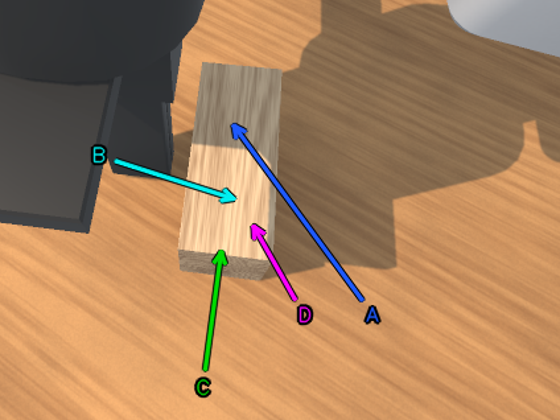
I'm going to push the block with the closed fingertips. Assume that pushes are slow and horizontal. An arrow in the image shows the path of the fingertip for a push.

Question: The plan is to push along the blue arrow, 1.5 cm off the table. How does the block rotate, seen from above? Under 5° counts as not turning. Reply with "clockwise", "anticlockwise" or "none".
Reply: anticlockwise
